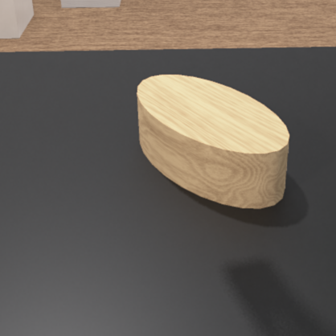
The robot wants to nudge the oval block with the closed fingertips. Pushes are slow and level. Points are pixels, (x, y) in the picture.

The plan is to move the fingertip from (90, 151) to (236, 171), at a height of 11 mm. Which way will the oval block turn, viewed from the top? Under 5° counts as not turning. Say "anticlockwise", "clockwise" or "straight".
anticlockwise
